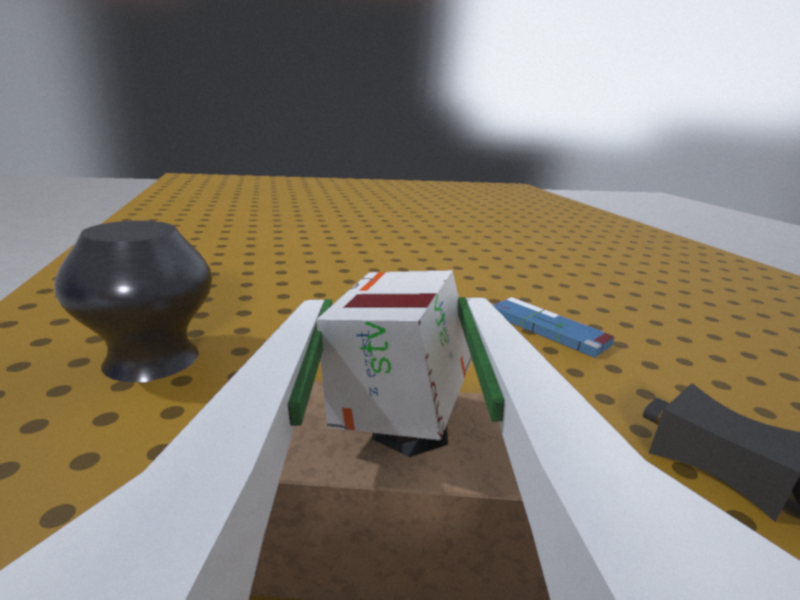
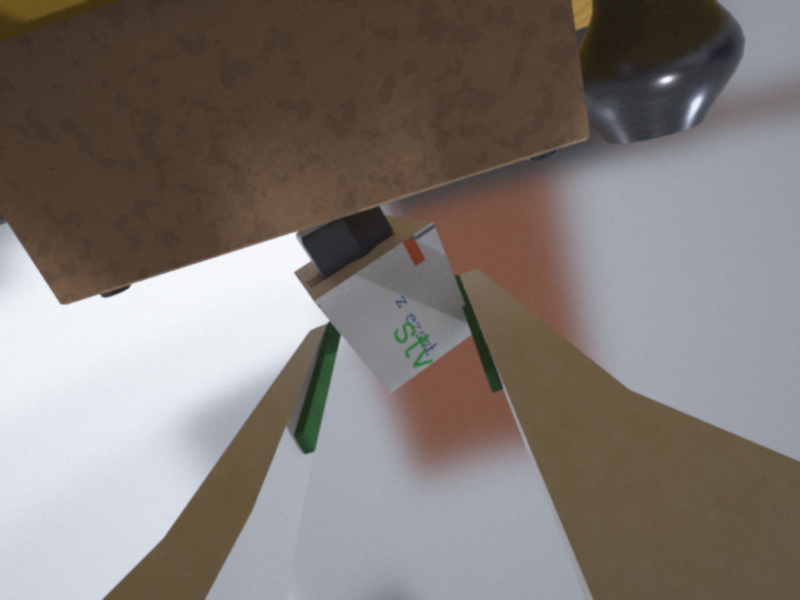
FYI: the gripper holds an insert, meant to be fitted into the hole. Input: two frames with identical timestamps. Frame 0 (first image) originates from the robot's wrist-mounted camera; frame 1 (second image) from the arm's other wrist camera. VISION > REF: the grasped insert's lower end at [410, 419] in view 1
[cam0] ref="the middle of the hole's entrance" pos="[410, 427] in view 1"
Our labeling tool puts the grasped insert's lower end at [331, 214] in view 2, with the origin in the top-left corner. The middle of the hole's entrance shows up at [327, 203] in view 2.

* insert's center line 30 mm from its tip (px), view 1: [391, 302]
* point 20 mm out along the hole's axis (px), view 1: [417, 353]
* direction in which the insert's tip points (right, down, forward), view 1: [0.14, 0.92, 0.37]
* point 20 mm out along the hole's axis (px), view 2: [361, 296]
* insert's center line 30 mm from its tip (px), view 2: [406, 334]
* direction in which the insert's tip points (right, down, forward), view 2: [-0.48, -0.80, -0.36]
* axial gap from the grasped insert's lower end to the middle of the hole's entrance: 0.0022 m
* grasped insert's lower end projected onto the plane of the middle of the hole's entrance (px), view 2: [327, 203]
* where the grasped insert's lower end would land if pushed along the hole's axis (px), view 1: [410, 427]
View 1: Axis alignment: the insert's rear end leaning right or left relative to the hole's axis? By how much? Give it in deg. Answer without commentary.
left, 12 degrees
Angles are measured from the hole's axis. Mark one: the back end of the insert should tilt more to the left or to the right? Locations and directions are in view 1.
right
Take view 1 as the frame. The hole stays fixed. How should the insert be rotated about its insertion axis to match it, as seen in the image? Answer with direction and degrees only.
counterclockwise 17 degrees
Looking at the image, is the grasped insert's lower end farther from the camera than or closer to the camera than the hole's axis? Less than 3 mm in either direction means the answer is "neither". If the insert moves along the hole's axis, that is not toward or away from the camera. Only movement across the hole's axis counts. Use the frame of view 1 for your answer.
neither
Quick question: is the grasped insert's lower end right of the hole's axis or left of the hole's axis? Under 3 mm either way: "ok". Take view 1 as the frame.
ok
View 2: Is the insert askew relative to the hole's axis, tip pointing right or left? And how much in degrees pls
left, 12 degrees
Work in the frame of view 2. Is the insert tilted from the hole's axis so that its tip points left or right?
left
